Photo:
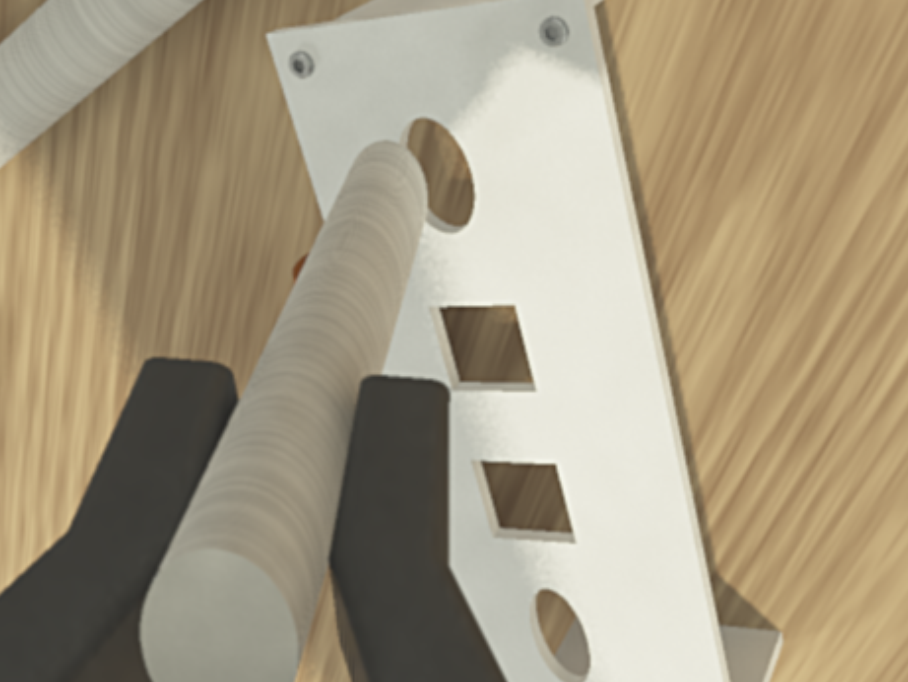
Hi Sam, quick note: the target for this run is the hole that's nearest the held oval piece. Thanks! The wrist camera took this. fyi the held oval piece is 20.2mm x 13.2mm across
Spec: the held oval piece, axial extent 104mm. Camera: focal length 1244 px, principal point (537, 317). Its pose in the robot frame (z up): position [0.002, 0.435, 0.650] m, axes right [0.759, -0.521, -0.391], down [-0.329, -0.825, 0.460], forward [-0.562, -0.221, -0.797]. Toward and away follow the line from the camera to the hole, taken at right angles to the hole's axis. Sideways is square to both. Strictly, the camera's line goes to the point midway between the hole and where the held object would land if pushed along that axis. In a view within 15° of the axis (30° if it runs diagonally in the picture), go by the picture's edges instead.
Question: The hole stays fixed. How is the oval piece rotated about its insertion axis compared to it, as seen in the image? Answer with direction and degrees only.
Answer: clockwise 17 degrees
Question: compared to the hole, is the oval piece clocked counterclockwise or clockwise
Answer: clockwise
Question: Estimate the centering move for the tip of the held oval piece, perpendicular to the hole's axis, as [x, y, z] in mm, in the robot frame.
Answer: [3.1, -1.6, 0.0]
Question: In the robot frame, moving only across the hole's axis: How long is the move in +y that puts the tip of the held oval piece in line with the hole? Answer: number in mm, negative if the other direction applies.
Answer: -1.6
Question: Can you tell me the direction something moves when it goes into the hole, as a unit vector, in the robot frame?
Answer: [0.00, 0.00, -1.00]
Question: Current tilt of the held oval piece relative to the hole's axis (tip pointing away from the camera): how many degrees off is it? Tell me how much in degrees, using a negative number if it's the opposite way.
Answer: 19
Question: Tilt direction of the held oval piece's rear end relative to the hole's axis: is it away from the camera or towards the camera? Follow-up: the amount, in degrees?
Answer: towards, 19 deg
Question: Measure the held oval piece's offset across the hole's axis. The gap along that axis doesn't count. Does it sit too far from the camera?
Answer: Yes.
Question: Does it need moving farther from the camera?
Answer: No.
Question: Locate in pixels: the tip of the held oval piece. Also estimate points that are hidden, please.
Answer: (386, 201)
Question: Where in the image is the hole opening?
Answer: (436, 176)
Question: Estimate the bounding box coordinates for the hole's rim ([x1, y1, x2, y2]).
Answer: [398, 117, 475, 233]
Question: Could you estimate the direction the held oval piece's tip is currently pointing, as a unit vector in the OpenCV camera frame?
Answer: [0.03, -0.44, 0.90]
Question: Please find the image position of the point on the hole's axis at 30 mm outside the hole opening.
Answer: (342, 253)
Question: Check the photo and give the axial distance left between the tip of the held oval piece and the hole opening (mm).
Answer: 10.8 mm
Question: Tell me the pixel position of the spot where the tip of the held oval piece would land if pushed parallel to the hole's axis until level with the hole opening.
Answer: (417, 176)
